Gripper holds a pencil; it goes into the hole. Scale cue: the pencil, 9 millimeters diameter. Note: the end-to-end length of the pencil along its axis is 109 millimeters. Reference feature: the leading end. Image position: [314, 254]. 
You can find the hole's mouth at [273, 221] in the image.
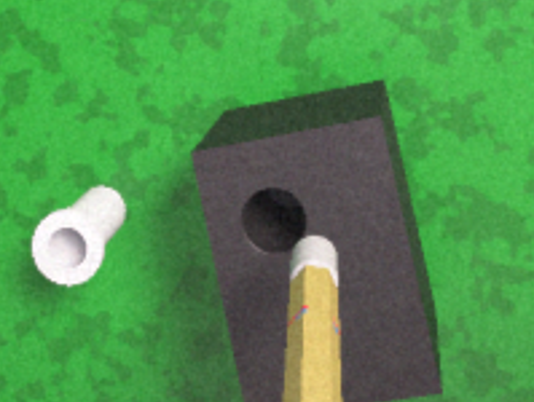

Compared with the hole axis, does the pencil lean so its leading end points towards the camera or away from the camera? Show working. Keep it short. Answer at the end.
Leading end at [314, 254]
30 mm back along its center line: [313, 350]
If it were straight, that would be at [296, 330]
The difference has a component of 13.7 px away from the camera
At about 5.98 px/mm, that's 13.7 / 5.98 = 2.3 mm
Its tail end leans asin(2.3 / 30) = 4° that way, so its leading end points towards the camera
Answer: Towards
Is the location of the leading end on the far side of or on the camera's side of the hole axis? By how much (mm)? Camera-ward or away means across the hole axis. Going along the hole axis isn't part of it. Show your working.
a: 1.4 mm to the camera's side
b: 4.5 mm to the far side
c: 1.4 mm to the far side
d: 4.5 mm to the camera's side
Leading end at [314, 254], hole at [273, 221]
Gap along the axis ≈ 19.3 mm
Pushed straight in, it lands at [323, 218]
Its miss has a component of 19.9 px towards the camera
Scale that way ≈ 4.45 px/mm
Offset = 19.9 / 4.45 = 4.5 mm
Answer: d
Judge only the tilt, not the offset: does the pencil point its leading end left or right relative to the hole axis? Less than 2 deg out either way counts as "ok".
Left
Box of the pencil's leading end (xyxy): [297, 238, 331, 271]
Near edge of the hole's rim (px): [283, 190]
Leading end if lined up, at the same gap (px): [259, 257]
